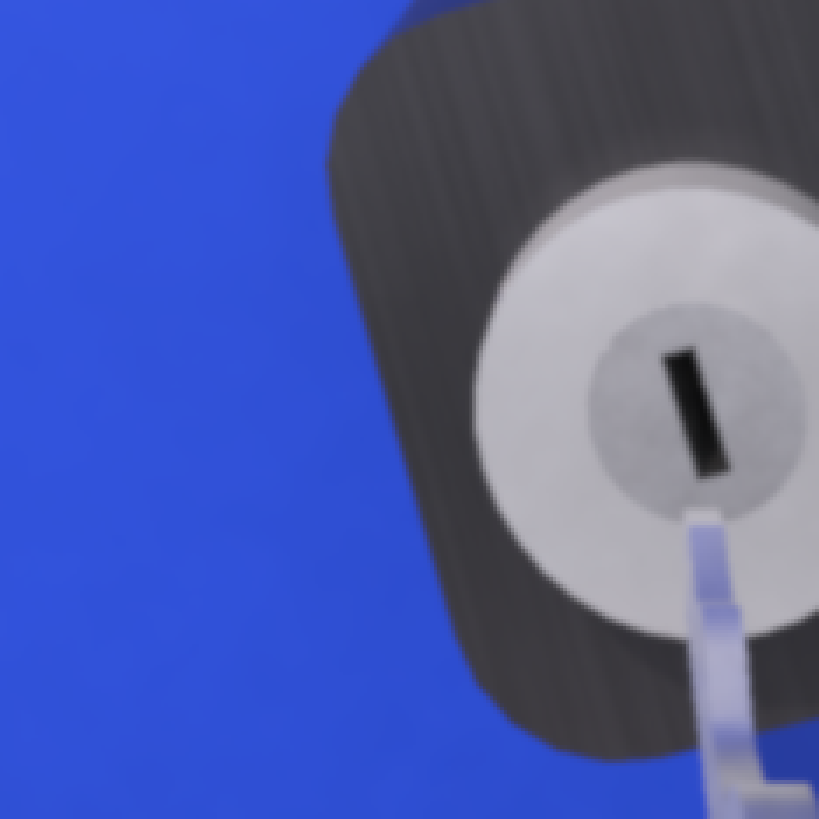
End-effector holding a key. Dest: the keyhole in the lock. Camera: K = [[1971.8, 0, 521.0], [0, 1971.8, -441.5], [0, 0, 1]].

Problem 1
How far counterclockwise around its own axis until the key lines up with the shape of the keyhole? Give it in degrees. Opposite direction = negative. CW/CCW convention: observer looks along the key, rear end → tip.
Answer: 17
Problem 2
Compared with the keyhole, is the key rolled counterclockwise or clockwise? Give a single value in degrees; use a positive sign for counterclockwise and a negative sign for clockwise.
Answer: -17
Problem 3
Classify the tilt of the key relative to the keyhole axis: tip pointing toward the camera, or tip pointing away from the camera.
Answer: toward
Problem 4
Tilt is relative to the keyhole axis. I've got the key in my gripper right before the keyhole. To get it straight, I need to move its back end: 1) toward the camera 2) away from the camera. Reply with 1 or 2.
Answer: 1
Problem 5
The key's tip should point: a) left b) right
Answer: b
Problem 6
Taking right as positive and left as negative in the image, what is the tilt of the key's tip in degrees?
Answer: -6°
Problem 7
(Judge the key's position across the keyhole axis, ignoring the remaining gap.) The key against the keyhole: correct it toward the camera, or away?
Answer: toward the camera
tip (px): (701,527)
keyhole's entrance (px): (696,413)
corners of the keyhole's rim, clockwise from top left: (660,355), (694,346), (732,471), (698,480)
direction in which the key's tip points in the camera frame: [0.00, -0.19, 0.98]
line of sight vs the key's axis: 37°
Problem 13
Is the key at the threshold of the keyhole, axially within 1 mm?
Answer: no
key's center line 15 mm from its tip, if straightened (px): (699,667)
